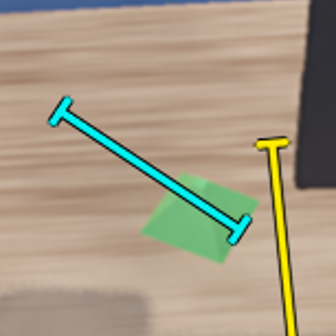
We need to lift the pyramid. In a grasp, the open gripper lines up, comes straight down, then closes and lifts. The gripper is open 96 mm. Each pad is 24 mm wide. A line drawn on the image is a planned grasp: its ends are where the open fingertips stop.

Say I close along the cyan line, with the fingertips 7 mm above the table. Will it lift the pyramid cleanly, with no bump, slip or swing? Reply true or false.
false
